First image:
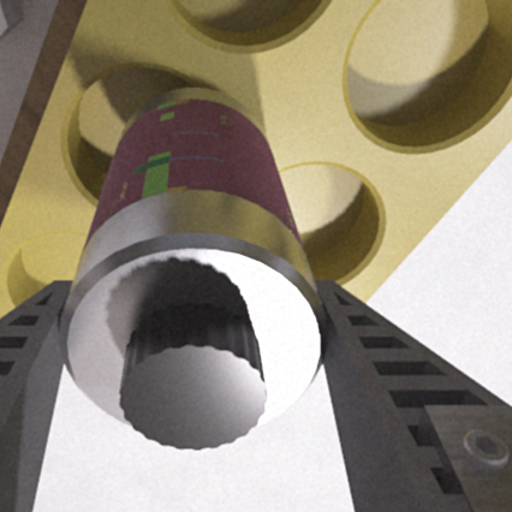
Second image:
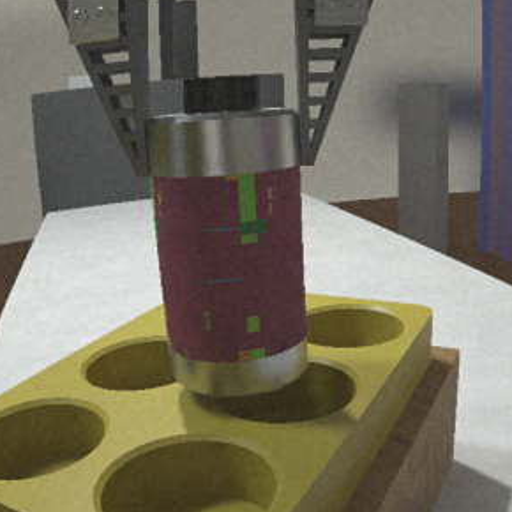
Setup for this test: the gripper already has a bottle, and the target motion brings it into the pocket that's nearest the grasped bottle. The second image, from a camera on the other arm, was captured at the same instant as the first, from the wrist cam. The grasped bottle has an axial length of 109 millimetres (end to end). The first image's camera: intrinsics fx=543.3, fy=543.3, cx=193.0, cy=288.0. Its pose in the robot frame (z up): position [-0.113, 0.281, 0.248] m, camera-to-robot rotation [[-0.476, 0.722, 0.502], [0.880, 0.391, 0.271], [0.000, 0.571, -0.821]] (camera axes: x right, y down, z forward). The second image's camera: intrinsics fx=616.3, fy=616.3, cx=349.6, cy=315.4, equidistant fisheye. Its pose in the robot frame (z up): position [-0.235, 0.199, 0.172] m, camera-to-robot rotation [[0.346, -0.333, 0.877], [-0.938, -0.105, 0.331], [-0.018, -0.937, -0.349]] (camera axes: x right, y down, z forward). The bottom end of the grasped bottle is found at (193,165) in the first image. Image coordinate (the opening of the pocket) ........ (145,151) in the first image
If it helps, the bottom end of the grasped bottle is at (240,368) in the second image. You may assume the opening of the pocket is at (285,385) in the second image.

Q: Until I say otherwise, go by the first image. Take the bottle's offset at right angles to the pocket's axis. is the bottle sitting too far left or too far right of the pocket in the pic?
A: too far right
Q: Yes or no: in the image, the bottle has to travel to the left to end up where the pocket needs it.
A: Yes
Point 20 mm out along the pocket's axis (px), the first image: (140,173)
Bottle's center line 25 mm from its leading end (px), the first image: (193,197)
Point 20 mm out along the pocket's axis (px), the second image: (282,337)
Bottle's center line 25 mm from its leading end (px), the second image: (235,307)
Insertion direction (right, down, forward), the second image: [0.02, 0.94, 0.35]
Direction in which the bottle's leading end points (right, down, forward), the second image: [0.02, 0.94, 0.35]
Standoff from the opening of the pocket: 8 mm
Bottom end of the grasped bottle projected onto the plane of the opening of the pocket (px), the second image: (242,385)
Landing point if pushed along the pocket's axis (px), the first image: (193,157)
